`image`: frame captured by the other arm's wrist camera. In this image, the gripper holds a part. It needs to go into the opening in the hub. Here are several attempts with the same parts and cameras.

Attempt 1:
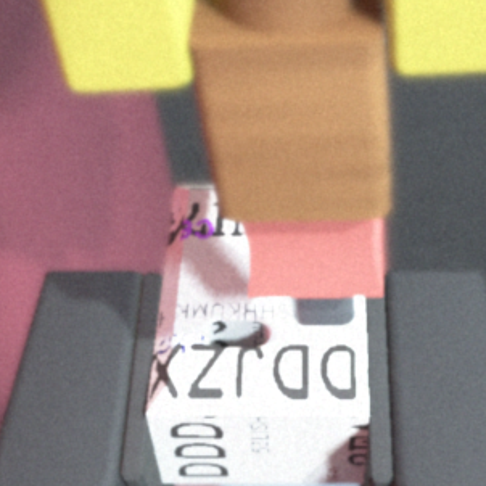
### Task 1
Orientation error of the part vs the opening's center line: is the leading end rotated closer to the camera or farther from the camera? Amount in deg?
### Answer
7° closer
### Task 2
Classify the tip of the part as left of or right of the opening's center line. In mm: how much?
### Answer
7 mm right
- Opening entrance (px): (236, 332)
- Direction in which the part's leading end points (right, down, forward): [0.08, 0.80, 0.59]
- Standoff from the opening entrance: 11 mm

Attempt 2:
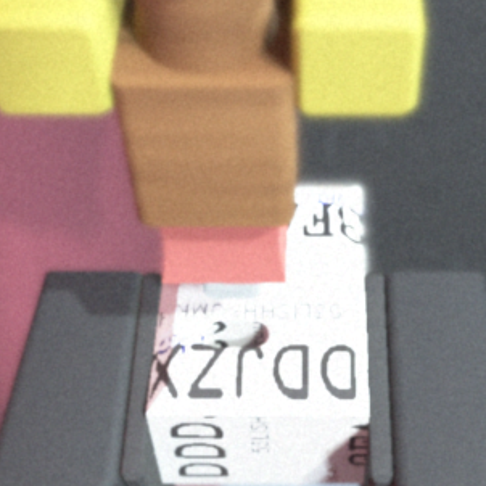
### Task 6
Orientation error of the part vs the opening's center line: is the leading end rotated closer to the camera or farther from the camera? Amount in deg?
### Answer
0°
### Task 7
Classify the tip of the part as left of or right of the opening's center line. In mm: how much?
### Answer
0 mm
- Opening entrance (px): (236, 332)
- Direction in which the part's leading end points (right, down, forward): [0.01, 0.73, 0.68]
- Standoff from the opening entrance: 7 mm

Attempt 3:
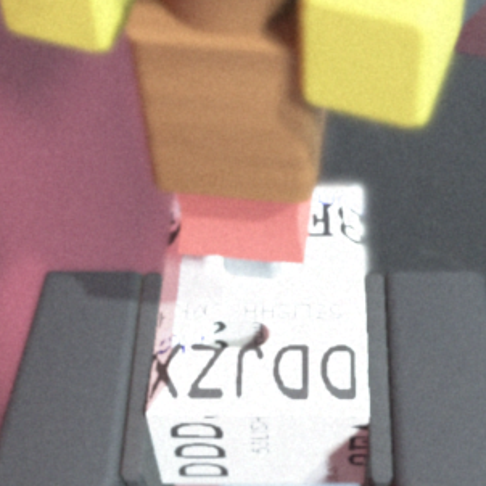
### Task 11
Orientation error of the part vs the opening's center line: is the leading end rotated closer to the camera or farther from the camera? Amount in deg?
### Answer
0°
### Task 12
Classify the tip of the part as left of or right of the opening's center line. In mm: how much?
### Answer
2 mm right
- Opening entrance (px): (236, 332)
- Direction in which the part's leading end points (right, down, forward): [0.01, 0.73, 0.68]
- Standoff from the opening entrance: 10 mm

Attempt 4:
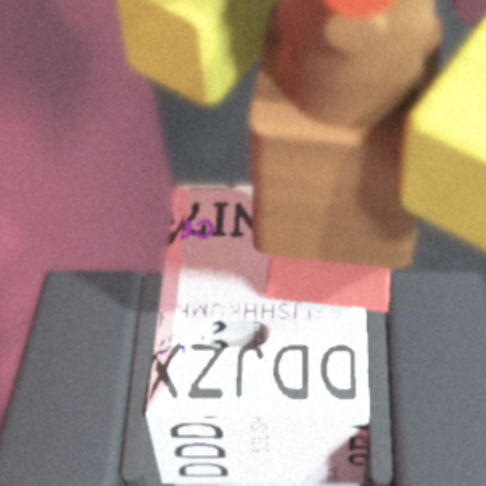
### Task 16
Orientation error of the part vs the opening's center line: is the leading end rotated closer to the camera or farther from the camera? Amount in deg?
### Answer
5° farther
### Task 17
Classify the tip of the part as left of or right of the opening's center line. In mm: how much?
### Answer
8 mm right
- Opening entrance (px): (236, 332)
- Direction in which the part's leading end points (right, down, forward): [-0.03, 0.67, 0.74]
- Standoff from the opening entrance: 6 mm

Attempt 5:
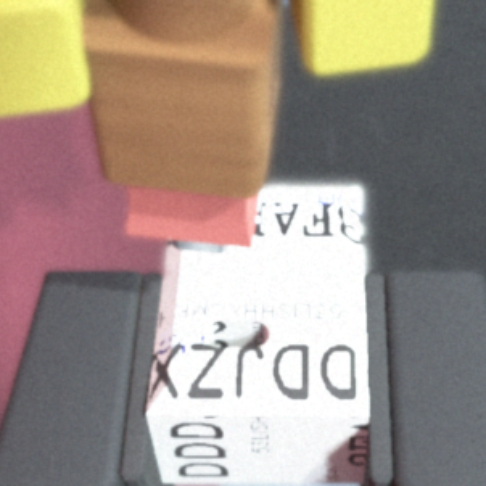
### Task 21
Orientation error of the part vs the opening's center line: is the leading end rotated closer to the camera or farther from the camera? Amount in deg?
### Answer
6° farther
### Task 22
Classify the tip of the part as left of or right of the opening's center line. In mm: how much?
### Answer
2 mm left
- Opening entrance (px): (236, 332)
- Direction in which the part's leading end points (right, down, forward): [-0.05, 0.66, 0.75]
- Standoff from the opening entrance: 11 mm

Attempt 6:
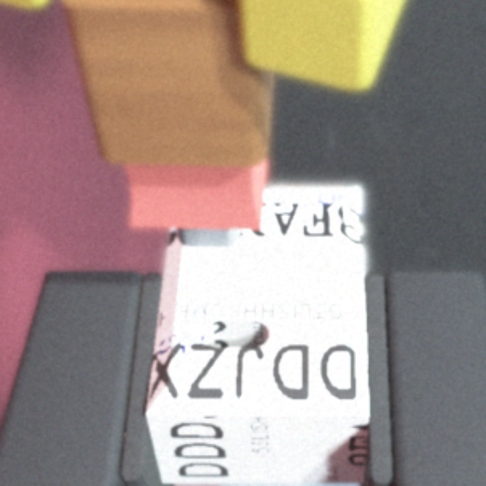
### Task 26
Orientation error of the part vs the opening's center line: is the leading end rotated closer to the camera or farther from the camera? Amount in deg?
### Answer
2° farther
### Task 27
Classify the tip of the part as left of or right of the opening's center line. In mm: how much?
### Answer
1 mm left
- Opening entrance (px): (236, 332)
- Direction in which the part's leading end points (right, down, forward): [0.01, 0.71, 0.70]
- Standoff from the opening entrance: 14 mm

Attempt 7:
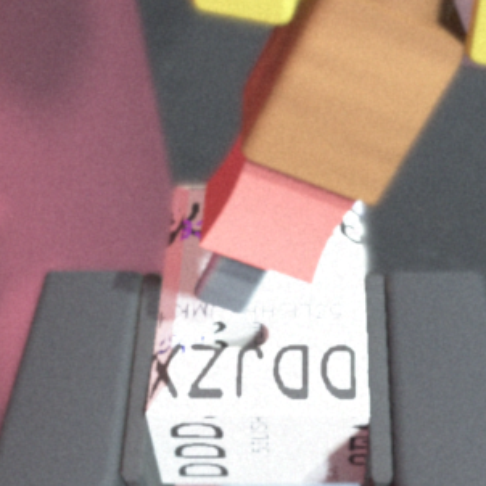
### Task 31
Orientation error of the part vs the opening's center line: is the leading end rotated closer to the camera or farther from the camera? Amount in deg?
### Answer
15° closer
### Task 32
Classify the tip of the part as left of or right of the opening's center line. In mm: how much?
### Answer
1 mm left
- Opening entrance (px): (236, 332)
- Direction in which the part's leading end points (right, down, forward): [-0.42, 0.83, 0.37]
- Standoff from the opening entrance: 7 mm

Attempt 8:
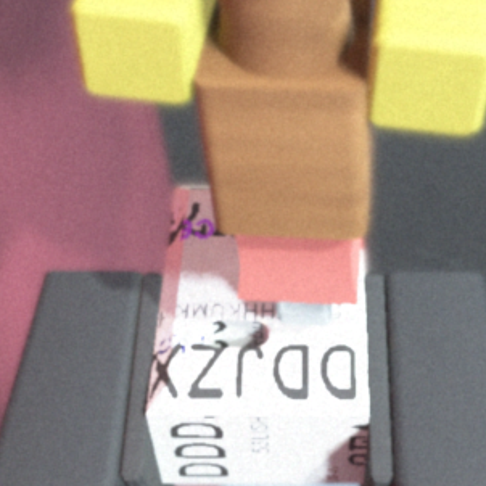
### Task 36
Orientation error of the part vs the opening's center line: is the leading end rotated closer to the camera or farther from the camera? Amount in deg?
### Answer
6° closer
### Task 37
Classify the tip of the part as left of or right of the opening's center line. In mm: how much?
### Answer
6 mm right
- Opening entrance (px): (236, 332)
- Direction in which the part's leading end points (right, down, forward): [0.04, 0.79, 0.61]
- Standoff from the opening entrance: 4 mm
